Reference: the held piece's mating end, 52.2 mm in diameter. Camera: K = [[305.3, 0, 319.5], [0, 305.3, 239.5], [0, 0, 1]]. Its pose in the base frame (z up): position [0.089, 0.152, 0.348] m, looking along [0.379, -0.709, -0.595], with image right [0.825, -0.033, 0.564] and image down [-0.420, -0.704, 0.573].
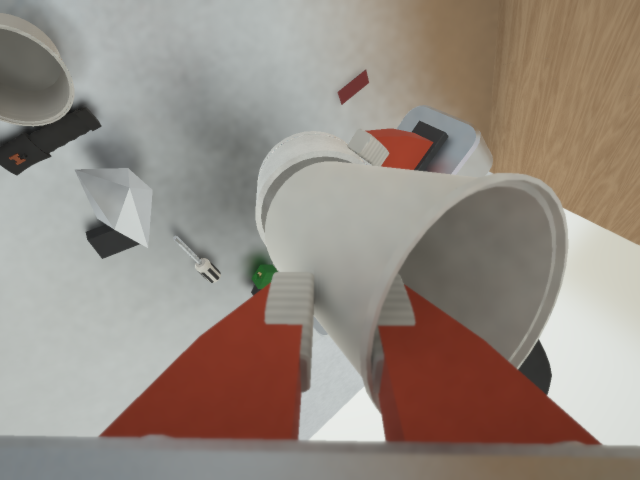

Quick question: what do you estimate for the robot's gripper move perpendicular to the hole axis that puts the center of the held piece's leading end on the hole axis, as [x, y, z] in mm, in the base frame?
[-0.2, -2.6, 0.6]
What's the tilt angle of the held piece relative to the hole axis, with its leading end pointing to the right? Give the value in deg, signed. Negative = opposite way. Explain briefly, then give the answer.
Leading end at x=327, y=227
50 mm back along its center line: x=412, y=275
If it were straight, that would be at x=358, y=316
The difference has a component of 65.1 px to the right
At about 3.75 px/mm, that's 65.1 / 3.75 = 17.4 mm
Its rear end leans asin(17.4 / 50) = 20° that way, so its leading end points to the left
Answer: -20
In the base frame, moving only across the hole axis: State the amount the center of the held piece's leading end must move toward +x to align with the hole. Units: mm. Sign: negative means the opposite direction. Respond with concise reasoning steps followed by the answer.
Move to the right ≈ -0.6 mm, along [0.90, 0.22, 0.37]
Move away from the viewer ≈ 2.7 mm, along [0.11, -0.95, 0.30]
x: -0.6 × 0.9 + 2.7 × 0.11 = -0.2 mm
Answer: -0.2
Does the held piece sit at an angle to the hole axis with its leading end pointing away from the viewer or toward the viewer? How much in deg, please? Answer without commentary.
6° away
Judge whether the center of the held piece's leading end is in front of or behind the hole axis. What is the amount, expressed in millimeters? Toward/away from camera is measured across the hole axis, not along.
2.7 mm in front
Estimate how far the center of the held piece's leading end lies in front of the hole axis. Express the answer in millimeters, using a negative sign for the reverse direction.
2.7
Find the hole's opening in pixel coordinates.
x=322, y=216
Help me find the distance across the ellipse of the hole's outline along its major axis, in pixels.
120
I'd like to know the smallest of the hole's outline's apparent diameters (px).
106
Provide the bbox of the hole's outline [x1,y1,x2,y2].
[261, 156, 379, 264]
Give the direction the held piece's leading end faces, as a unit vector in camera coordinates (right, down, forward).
[-0.44, -0.29, 0.85]
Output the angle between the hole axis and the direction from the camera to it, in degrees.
28
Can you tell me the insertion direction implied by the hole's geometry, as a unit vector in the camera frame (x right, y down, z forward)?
[-0.15, -0.51, 0.85]
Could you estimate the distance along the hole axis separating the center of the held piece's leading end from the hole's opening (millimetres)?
15.3
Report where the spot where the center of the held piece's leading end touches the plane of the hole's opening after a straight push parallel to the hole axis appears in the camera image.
x=321, y=210
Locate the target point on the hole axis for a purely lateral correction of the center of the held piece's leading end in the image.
x=327, y=232
